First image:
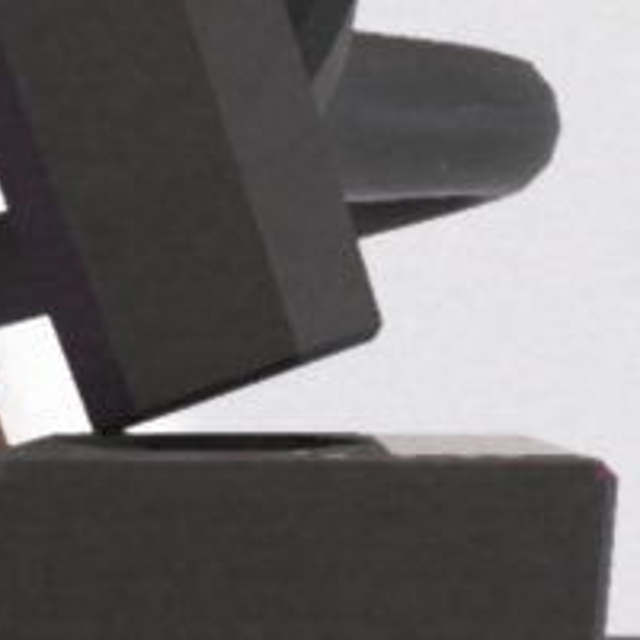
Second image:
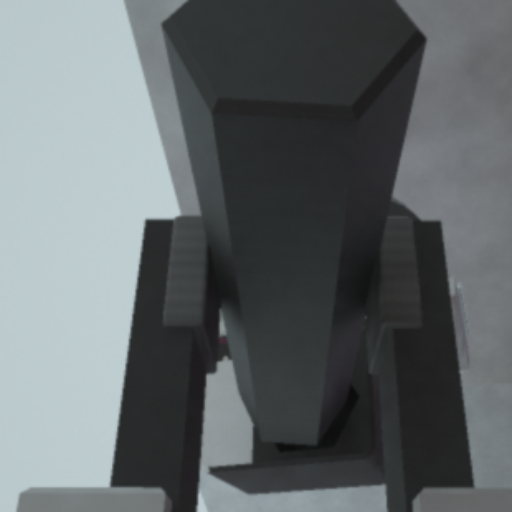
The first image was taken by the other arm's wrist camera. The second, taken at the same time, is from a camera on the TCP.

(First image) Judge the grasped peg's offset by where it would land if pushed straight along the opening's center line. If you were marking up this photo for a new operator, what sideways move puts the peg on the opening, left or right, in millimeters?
Left, 3 mm
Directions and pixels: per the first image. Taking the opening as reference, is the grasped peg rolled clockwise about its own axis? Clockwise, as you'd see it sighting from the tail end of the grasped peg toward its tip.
yes
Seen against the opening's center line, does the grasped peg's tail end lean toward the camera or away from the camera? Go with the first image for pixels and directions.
away
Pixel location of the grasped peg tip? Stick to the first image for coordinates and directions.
(238, 390)
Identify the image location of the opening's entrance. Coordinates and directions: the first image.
(213, 441)
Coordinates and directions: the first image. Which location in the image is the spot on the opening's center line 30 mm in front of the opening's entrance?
(209, 116)
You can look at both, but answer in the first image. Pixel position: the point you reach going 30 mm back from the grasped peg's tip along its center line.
(130, 79)
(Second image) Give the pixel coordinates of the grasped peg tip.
(292, 398)
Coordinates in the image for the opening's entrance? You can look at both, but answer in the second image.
(306, 402)
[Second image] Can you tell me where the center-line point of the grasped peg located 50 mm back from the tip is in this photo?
(292, 325)
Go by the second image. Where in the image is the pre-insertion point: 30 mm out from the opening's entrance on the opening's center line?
(269, 366)
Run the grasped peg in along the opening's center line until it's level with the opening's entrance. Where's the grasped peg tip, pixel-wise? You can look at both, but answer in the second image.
(297, 403)
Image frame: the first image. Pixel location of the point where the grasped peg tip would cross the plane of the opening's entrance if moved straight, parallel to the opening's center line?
(238, 441)
